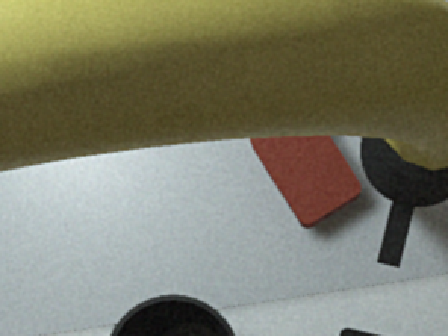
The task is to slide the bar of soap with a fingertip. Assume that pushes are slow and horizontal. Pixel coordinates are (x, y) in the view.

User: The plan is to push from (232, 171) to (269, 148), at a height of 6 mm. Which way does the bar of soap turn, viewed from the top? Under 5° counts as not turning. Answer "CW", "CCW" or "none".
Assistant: CW
